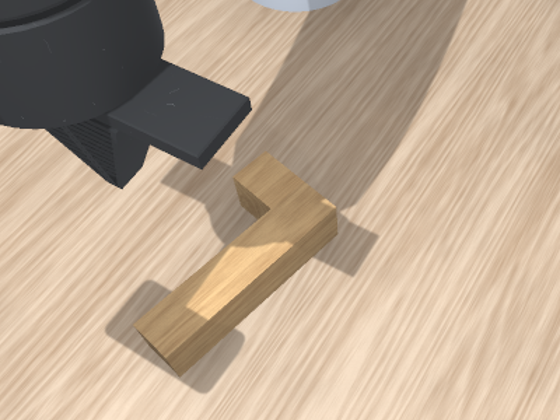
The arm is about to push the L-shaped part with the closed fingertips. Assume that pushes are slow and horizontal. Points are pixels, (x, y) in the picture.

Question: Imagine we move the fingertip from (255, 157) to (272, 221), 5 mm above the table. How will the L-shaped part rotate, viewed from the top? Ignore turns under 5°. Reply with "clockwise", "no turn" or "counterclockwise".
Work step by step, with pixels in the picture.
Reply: In the picture, it goes mostly down.
The center of mass is at (250, 257). Projected to the push's height, it's at (252, 265).
The push's line passes right of the center of mass.
Pushing down, right of the center of mass, turns it clockwise.
Answer: clockwise
